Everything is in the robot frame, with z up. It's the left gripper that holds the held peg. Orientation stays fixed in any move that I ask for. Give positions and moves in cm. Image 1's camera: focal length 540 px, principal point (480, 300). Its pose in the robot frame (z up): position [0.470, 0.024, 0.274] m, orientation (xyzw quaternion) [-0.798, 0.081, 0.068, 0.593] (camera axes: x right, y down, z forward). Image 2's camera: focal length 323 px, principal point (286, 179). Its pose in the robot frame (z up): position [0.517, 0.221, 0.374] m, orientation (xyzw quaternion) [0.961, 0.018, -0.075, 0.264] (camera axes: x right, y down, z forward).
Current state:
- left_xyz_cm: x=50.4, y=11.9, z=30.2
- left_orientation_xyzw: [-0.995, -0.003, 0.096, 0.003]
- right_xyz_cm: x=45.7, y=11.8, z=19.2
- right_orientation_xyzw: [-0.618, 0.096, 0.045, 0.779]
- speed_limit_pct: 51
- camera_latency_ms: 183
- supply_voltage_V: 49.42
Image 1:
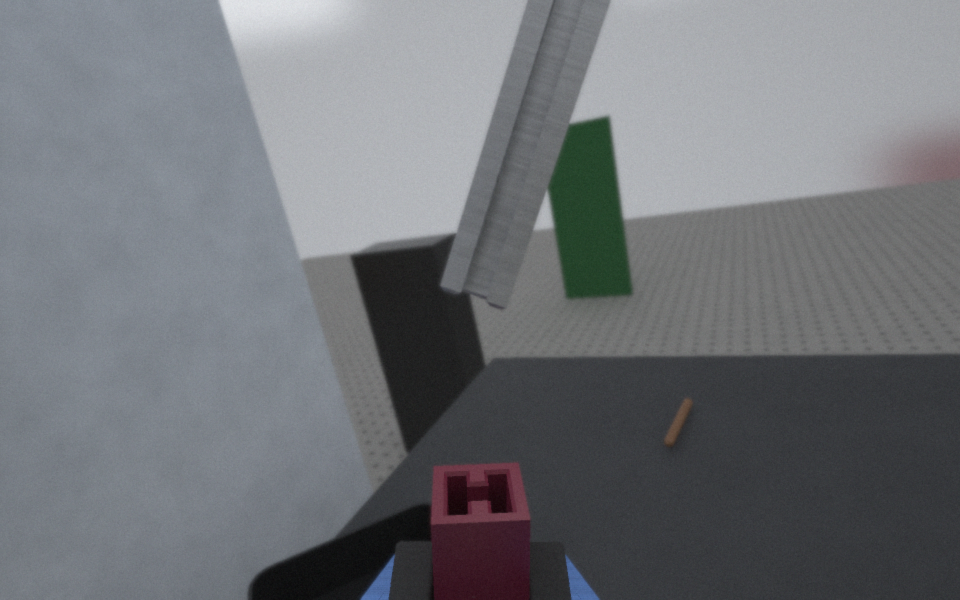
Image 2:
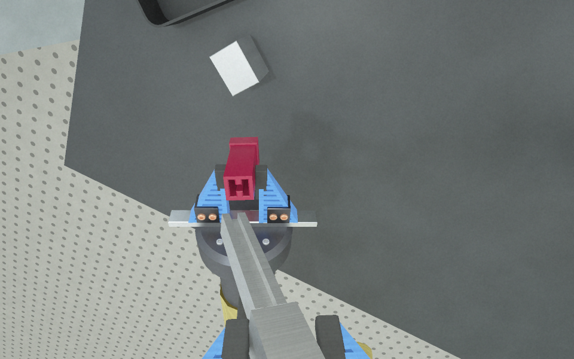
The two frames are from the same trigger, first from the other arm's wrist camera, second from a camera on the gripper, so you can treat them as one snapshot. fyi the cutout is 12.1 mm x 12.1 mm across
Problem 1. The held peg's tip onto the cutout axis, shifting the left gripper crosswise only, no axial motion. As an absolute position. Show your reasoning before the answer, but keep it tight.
Now at x=50.4, y=11.9, z=30.2
Move by x=0.0, y=-0.4, z=0.0
x: 50.4 + 0.0 = 50.4
y: 11.9 - 0.4 = 11.5
z: 30.2 + 0.0 = 30.2
=> x=50.4, y=11.5, z=30.2

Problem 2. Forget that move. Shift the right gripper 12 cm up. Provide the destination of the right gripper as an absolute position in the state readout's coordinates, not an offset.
x=45.7, y=11.8, z=31.2
